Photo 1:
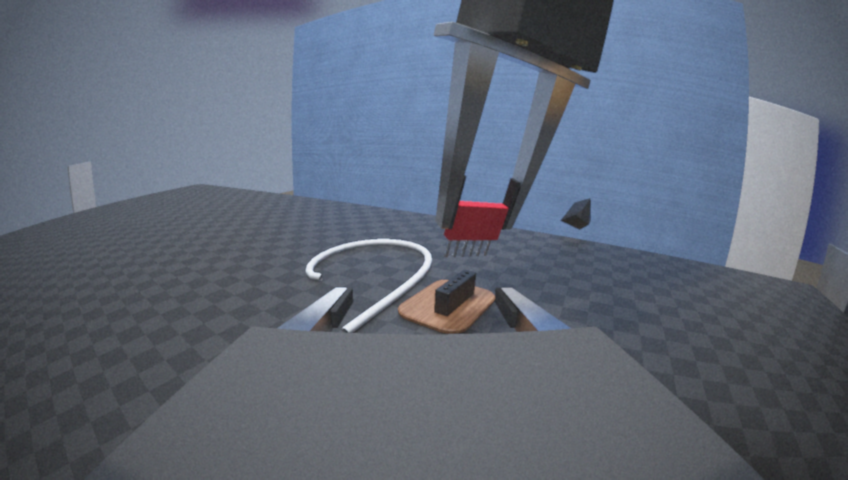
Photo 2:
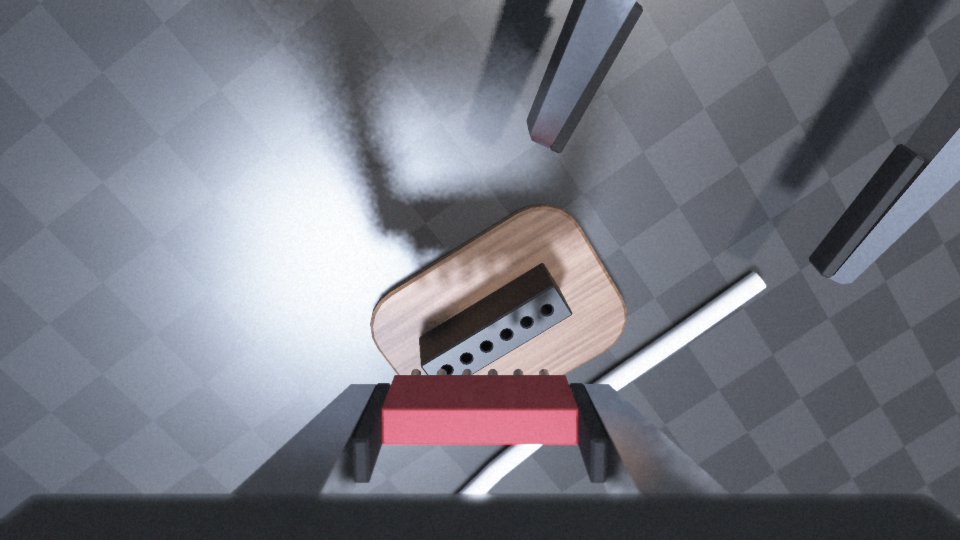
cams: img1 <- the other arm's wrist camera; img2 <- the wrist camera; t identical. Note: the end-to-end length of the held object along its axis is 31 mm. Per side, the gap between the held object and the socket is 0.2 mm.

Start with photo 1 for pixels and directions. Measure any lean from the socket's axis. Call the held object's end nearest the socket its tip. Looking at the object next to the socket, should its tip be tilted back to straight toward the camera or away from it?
Its tip should be tilted back toward the camera.
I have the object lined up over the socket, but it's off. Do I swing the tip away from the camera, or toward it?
Toward the camera.
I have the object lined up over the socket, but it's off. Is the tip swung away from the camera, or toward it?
Away from the camera.
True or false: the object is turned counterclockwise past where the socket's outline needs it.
False
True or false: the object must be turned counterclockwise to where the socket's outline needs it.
True
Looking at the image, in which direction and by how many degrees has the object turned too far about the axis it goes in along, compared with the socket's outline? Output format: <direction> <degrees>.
clockwise 32
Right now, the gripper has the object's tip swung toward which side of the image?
Left
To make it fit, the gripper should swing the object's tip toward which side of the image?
Right
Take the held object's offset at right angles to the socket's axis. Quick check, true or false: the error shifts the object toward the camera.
False
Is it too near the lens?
No
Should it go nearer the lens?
Yes
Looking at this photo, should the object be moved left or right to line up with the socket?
It should be moved left.
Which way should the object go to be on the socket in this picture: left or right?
left
